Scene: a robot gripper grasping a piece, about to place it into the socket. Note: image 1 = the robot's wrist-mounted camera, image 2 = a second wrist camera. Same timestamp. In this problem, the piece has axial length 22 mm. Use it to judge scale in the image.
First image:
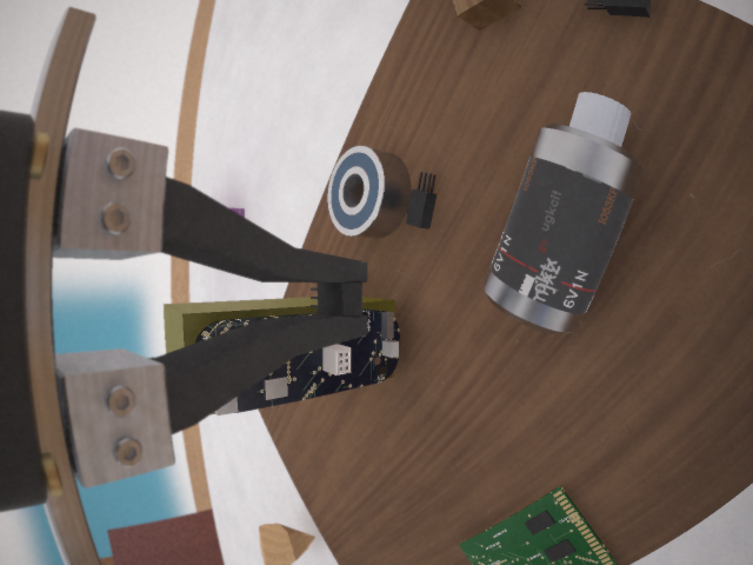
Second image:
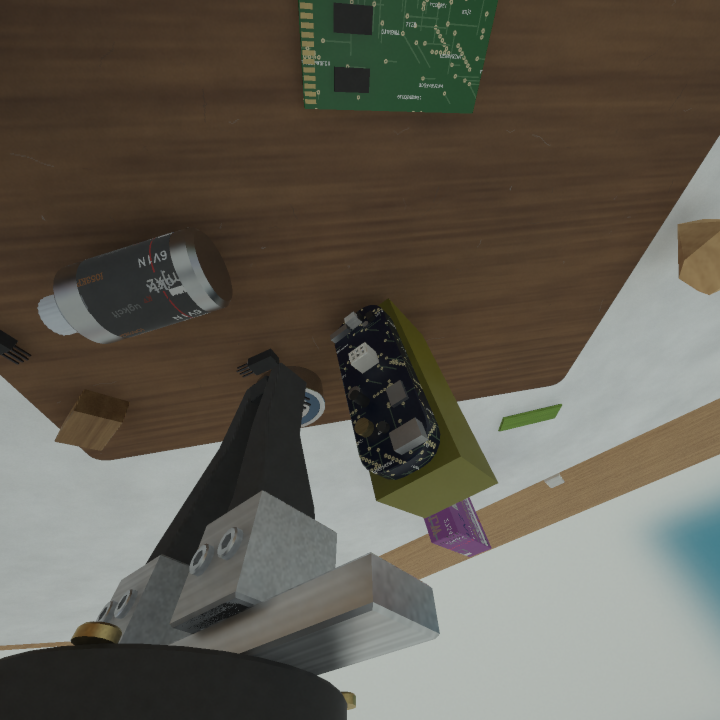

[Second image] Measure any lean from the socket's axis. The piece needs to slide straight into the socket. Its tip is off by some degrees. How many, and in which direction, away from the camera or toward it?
4 degrees, away from the camera.
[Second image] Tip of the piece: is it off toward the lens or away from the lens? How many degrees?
Away from the lens, 4°
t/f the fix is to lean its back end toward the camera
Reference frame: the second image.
false
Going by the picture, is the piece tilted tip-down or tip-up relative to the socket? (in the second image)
tip-up
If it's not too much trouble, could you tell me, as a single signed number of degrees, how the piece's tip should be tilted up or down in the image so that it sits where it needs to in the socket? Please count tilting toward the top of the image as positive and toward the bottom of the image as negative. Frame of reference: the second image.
-6°
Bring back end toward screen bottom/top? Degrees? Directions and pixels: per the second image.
Toward screen top, 6°
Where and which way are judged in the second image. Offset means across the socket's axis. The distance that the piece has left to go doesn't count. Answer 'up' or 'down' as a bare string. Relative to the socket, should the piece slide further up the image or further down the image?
up
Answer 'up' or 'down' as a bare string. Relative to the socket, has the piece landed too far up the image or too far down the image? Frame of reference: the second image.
down
